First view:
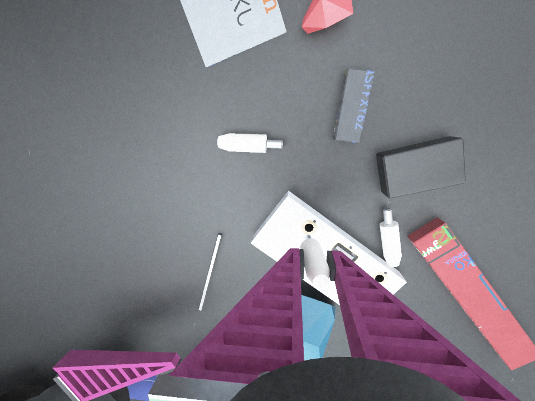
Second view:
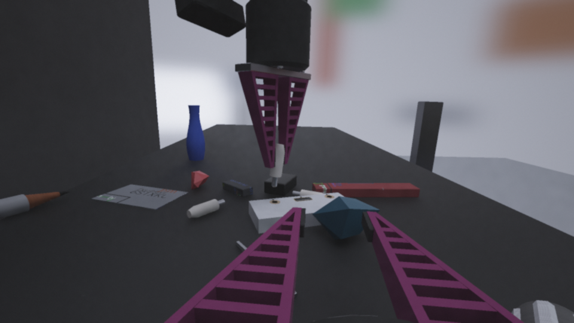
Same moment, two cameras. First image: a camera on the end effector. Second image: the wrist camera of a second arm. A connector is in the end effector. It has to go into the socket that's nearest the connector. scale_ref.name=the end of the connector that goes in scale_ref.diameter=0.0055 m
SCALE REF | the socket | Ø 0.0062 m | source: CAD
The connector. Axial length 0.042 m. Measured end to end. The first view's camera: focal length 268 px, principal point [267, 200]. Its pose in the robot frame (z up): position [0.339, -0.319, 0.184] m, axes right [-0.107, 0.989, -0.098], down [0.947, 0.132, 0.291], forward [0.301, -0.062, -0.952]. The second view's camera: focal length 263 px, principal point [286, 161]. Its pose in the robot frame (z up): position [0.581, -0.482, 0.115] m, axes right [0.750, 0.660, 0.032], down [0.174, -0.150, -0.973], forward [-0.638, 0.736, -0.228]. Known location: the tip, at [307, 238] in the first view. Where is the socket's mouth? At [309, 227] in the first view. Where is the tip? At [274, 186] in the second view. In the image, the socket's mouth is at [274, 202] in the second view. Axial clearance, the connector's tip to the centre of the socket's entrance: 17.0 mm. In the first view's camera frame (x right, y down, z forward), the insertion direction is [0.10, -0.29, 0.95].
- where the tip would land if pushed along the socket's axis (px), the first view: [306, 227]
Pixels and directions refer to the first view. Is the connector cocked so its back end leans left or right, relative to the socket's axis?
right
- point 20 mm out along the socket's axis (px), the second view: [275, 183]
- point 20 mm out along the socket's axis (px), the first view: [310, 240]
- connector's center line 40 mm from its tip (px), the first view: [319, 278]
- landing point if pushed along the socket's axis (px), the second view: [273, 202]
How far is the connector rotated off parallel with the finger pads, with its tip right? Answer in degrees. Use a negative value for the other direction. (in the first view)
-6
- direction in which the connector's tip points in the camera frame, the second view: [-0.14, 0.97, 0.17]
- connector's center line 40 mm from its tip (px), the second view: [279, 146]
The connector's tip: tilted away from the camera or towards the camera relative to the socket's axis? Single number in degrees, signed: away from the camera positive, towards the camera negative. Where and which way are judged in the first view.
-4
